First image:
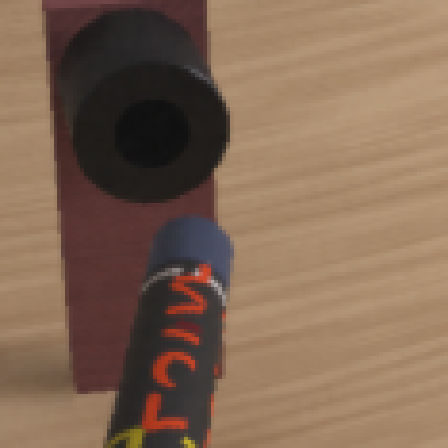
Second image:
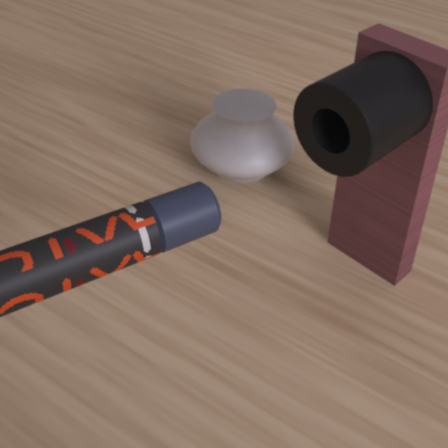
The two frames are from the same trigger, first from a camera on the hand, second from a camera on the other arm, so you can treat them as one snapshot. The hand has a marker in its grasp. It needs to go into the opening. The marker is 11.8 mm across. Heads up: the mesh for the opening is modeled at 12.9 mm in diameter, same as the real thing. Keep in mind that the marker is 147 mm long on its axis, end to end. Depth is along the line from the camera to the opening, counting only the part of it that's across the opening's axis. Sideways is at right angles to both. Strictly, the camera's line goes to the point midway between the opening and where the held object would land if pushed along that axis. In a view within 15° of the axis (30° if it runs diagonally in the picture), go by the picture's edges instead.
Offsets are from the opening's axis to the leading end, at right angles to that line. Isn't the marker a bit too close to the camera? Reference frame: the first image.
No
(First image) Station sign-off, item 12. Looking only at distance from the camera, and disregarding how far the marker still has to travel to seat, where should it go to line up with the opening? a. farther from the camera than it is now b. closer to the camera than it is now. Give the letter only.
b
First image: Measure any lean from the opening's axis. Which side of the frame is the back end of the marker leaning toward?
Left
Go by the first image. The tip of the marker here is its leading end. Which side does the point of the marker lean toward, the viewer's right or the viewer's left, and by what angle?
The viewer's right, 13.3°
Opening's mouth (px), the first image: (152, 134)
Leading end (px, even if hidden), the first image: (192, 248)
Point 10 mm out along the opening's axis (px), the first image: (160, 156)
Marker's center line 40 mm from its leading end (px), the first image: (166, 394)
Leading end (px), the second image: (210, 205)
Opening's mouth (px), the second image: (330, 131)
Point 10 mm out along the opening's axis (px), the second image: (305, 145)
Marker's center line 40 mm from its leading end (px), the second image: (27, 273)
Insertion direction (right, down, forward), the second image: [0.68, -0.38, 0.62]
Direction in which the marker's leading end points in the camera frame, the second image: [0.84, -0.28, 0.47]
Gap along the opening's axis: 42.7 mm
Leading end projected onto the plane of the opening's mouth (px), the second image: (330, 134)
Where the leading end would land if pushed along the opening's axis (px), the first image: (152, 139)
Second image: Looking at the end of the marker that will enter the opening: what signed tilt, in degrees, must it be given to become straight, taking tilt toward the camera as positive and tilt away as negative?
-9.7°
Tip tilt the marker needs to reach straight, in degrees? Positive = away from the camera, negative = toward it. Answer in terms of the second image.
+9.7°
